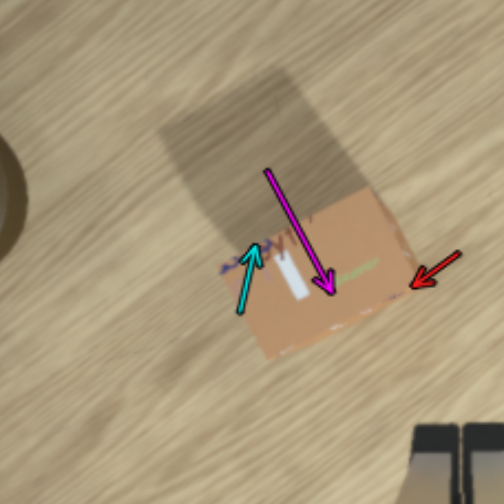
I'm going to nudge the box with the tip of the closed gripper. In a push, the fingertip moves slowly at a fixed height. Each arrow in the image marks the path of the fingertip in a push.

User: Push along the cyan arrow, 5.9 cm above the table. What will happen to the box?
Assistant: It slides, and turns clockwise by about 25° (seen from above).
